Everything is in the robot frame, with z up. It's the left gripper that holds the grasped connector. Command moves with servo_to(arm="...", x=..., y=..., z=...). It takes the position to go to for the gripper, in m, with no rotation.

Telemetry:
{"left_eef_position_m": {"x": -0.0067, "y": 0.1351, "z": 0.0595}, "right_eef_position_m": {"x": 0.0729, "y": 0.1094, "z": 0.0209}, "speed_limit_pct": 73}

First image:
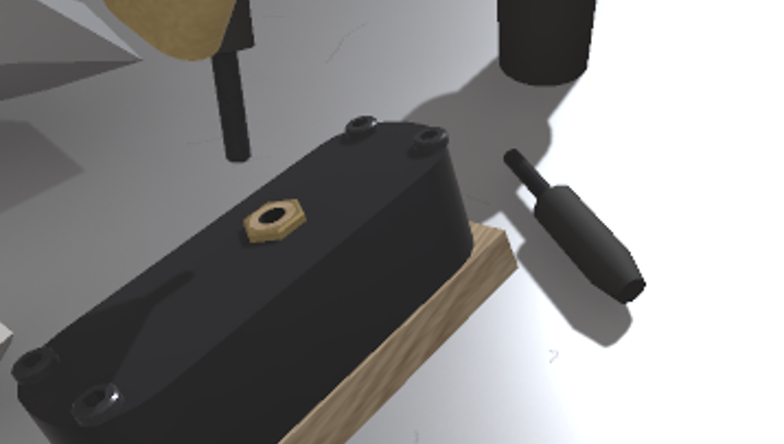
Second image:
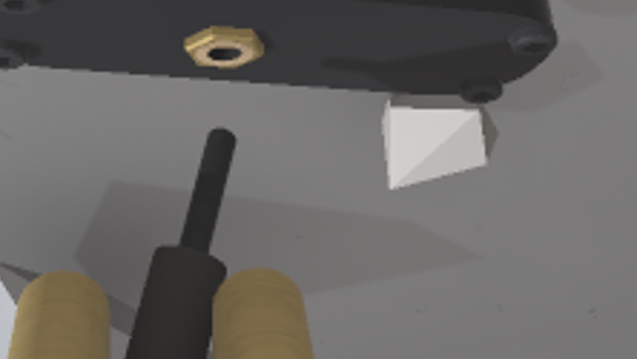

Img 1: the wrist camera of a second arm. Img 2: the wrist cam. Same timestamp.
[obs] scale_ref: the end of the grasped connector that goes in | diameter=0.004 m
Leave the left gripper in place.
servo_to(arm="left", x=-0.0067, y=0.1351, z=0.0595)
